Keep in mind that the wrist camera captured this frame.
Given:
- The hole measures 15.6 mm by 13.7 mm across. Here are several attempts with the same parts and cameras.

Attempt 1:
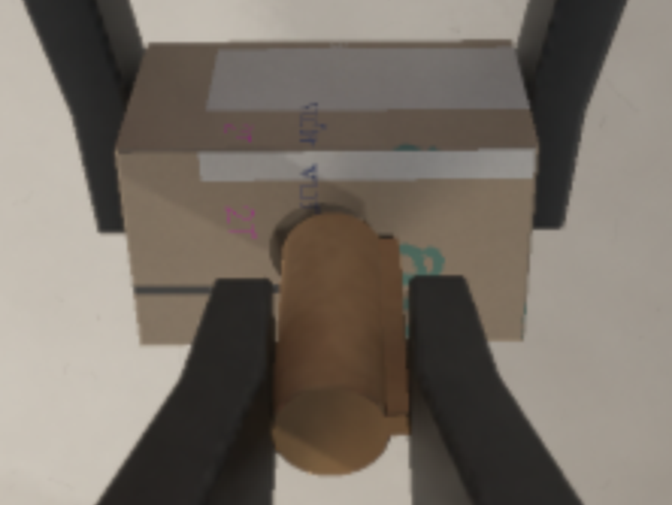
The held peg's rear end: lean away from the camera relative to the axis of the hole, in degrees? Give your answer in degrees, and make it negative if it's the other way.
0.0
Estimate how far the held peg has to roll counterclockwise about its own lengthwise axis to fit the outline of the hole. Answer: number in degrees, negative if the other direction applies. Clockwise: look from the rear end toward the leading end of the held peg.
-7.0
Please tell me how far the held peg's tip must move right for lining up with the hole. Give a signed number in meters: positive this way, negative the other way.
-0.001
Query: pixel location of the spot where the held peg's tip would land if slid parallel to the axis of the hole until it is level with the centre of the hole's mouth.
(333, 238)
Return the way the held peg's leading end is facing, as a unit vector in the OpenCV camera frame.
[-0.03, -0.55, 0.83]
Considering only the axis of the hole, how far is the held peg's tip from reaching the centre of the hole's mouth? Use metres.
0.004 m

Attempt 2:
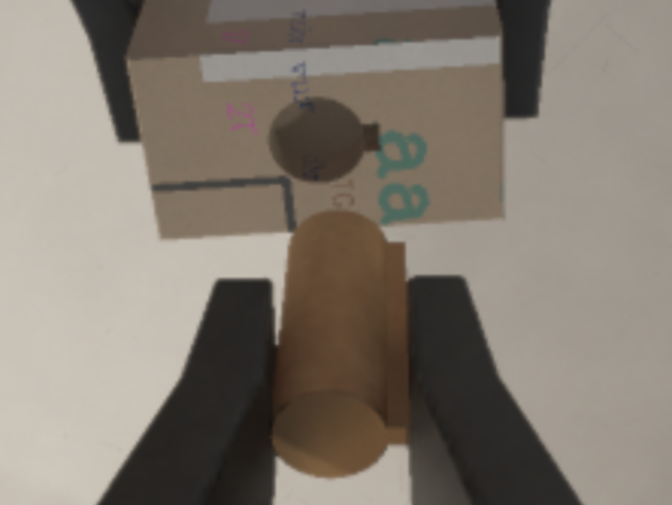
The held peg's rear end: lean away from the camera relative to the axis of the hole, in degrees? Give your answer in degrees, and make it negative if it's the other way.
2.0
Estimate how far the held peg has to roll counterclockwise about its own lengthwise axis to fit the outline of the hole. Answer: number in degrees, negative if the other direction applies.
3.5
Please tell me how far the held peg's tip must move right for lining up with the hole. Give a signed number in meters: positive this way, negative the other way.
-0.003
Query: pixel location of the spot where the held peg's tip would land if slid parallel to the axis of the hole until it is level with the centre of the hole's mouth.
(340, 141)
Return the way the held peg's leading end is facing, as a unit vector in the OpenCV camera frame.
[-0.01, -0.58, 0.82]
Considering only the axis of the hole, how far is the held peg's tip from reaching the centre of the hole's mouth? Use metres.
0.028 m

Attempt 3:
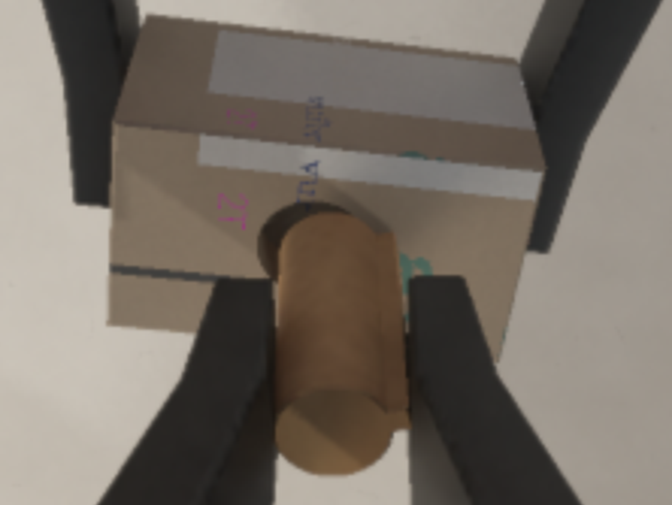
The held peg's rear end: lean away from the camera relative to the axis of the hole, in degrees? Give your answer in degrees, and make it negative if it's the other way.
0.1
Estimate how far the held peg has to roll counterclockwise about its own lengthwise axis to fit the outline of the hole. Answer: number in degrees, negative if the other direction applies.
-20.4
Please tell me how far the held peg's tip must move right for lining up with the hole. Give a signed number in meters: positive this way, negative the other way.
-0.002
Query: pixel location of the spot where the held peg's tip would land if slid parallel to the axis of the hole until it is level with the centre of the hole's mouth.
(330, 253)
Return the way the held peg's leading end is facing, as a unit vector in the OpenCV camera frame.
[-0.05, -0.55, 0.83]
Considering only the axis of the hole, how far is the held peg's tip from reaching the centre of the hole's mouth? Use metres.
0.000 m

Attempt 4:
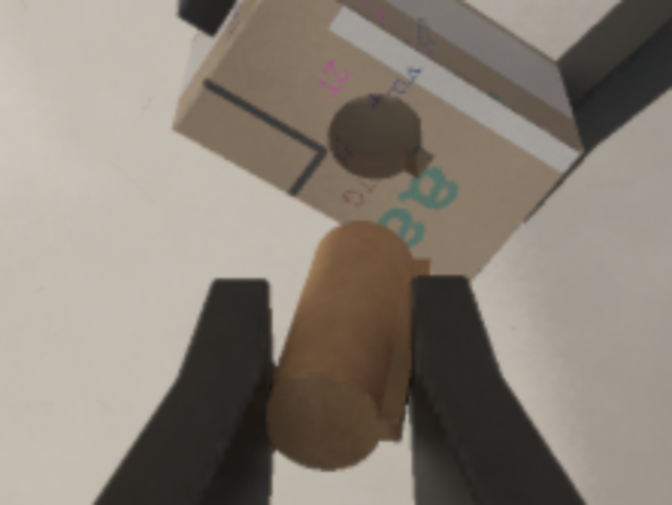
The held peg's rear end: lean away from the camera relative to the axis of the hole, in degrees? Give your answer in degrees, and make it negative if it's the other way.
-4.1
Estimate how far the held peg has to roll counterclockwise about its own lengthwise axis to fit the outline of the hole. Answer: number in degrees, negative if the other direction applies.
-33.0
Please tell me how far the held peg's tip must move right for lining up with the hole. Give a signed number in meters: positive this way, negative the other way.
0.002
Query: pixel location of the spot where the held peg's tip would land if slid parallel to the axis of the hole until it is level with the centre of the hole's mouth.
(362, 148)
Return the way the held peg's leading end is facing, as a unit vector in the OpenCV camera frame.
[0.11, -0.49, 0.87]
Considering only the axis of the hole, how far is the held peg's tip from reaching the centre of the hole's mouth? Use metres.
0.030 m
